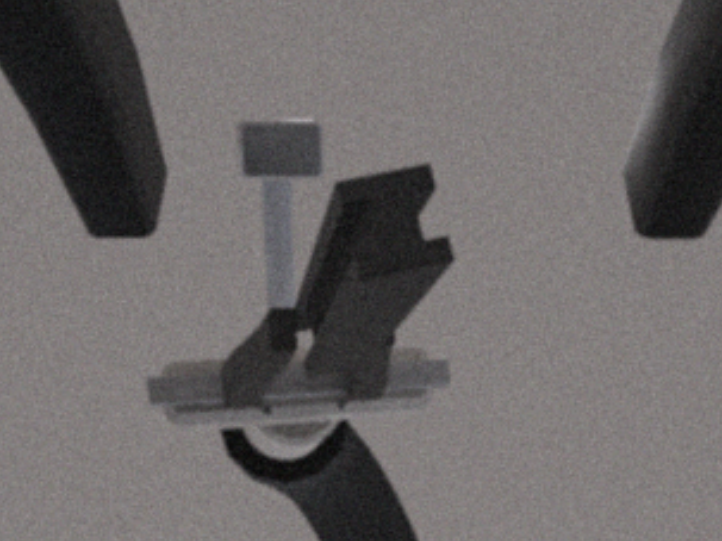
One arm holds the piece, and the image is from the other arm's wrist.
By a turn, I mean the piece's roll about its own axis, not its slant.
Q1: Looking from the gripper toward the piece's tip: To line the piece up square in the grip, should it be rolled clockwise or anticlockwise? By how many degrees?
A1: 10° anticlockwise
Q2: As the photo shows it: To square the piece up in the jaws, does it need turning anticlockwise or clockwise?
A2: Clockwise
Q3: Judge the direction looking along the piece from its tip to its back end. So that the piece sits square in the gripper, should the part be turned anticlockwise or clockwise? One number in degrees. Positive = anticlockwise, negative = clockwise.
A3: -10
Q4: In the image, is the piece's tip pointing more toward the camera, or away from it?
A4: Toward
